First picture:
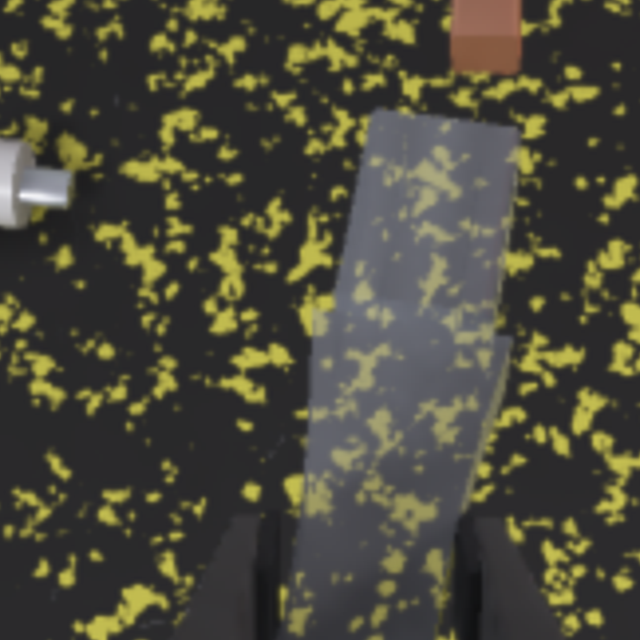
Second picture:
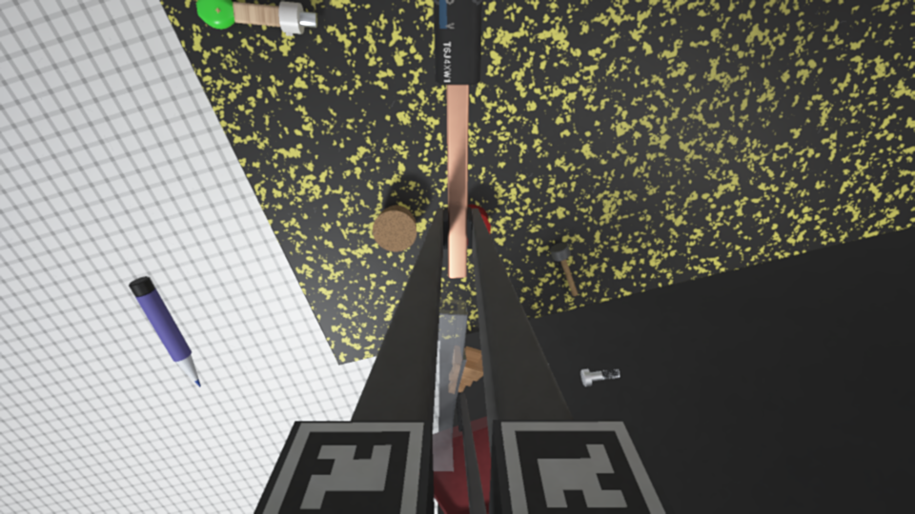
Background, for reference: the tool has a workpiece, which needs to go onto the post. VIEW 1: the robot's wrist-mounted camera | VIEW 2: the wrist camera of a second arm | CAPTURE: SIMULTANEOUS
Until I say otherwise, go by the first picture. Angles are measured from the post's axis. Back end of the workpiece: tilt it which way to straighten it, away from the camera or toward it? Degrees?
Away from the camera, 12°

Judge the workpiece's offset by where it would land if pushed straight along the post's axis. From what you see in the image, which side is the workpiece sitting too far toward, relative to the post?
The left

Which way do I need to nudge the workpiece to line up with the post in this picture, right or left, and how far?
Right, 3.5 mm

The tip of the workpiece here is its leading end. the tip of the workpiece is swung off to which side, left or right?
right

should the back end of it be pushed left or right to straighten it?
right

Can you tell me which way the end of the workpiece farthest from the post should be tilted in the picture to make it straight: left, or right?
Right

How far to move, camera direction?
2.7 mm away from the camera.
